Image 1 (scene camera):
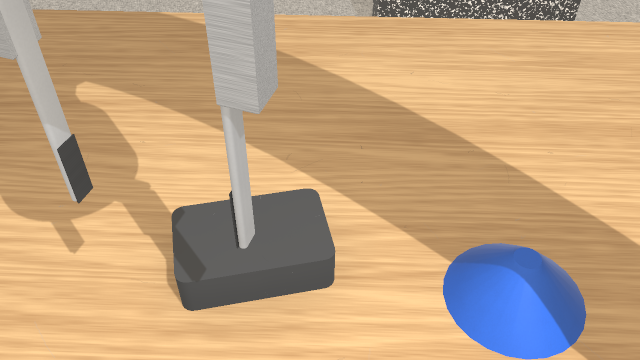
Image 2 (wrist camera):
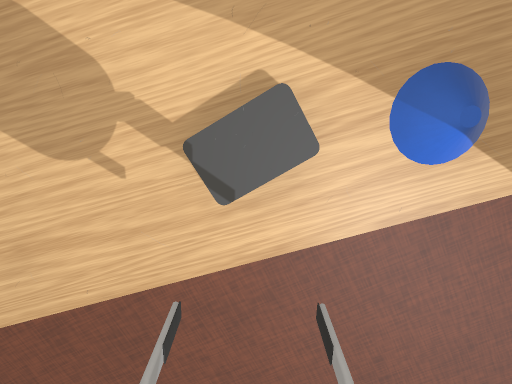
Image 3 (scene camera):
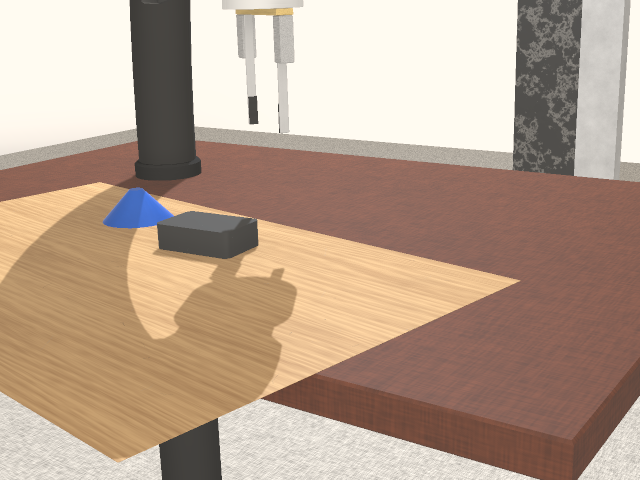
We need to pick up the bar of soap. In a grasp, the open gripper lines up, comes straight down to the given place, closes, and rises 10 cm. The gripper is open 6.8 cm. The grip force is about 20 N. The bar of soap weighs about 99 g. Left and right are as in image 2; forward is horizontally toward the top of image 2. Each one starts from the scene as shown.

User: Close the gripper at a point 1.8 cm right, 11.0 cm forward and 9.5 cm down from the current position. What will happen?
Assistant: It slips out as the fingers close.

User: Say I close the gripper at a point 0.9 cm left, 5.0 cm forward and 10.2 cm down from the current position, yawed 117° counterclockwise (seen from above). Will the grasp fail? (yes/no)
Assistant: yes

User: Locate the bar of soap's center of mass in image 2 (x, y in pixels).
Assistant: (251, 145)

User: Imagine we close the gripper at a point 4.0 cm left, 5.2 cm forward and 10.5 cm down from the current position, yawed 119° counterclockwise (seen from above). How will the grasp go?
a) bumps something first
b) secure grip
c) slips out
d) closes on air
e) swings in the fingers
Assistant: c

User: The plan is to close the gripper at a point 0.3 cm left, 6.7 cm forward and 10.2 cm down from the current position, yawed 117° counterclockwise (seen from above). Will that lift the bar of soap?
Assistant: Yes

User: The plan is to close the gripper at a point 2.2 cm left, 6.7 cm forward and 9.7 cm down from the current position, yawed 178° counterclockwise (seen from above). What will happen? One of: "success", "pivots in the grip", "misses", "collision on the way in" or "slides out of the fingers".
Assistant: collision on the way in

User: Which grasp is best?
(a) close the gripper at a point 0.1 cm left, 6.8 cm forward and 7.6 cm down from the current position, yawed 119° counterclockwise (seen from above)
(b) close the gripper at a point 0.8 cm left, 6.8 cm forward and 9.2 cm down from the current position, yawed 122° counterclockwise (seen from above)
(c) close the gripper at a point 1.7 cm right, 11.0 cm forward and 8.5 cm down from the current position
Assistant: (b)

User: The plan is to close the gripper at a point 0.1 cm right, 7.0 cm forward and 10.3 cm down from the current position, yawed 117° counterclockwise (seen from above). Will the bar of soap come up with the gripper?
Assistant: Yes.

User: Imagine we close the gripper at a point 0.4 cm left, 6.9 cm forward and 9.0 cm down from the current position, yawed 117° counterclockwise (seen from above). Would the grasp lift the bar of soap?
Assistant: Yes

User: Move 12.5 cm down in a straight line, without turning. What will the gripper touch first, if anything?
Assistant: The table

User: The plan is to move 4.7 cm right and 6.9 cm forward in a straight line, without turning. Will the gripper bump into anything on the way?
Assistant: No.

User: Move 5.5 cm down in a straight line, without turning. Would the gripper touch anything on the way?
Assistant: No.

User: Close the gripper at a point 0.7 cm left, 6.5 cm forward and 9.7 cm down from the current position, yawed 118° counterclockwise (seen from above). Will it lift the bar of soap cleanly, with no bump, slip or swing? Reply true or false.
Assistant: true

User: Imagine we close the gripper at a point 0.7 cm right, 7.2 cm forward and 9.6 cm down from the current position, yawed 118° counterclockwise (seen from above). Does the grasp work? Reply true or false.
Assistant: true
